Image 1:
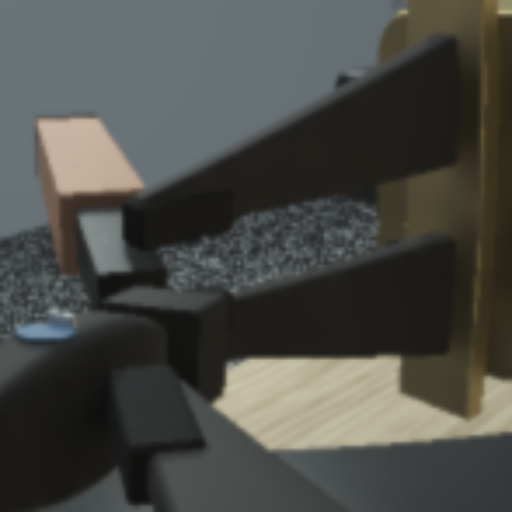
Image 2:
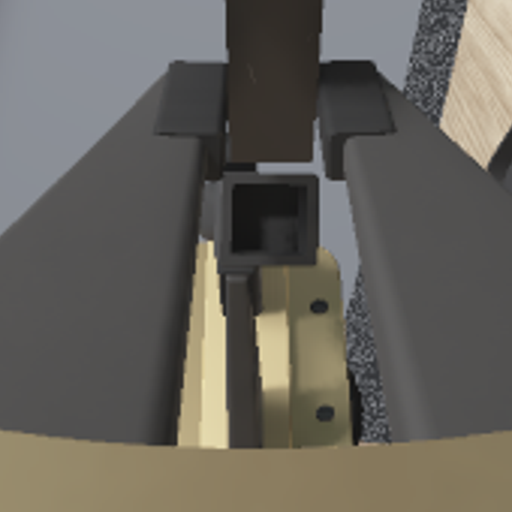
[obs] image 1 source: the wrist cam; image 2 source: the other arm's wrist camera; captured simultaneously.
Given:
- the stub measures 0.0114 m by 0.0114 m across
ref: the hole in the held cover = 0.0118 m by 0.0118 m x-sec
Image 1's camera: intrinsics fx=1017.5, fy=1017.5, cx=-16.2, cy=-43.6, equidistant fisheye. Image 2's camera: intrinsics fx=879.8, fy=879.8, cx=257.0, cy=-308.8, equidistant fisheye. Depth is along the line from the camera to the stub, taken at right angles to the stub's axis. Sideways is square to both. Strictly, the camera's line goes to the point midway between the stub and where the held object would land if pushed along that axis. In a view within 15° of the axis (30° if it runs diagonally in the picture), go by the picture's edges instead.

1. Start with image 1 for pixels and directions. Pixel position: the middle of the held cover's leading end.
[178, 341]
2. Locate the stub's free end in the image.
[133, 303]
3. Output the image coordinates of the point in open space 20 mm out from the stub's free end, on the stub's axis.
[152, 348]
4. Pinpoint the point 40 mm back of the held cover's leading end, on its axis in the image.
[32, 423]
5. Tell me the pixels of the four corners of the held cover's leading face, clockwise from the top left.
[131, 285], [229, 294], [225, 397], [129, 384]
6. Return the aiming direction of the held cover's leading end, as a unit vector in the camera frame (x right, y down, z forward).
[0.57, 0.09, 0.82]
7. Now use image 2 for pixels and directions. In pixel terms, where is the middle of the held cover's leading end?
[269, 220]
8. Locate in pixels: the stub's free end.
[271, 132]
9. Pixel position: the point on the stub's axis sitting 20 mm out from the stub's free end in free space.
[269, 204]
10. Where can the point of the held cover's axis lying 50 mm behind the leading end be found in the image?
[239, 210]
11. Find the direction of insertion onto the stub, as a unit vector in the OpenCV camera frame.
[0.00, -0.92, -0.40]
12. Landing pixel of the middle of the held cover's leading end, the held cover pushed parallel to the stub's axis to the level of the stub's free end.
[270, 154]
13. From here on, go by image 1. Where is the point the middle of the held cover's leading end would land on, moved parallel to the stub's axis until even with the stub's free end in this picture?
[158, 301]
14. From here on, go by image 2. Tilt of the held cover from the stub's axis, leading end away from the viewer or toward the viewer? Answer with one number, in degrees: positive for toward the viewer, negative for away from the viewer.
34.3
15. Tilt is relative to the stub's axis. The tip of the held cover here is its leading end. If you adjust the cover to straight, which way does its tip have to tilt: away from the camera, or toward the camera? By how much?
Away from the camera, 34.3 degrees
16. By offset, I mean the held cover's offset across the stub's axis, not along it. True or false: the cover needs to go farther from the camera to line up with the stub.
True
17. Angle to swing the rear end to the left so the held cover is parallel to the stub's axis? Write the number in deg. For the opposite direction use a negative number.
-7.1
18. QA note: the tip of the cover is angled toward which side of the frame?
Right
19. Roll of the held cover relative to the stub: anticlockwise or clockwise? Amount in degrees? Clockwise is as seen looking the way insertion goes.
clockwise, 0.7°
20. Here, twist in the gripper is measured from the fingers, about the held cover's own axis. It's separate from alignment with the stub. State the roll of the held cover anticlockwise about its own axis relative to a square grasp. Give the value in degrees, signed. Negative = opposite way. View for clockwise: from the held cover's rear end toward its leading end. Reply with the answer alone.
-2.8
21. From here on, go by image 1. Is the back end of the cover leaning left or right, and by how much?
Left, 28.6°
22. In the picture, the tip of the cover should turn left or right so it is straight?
left
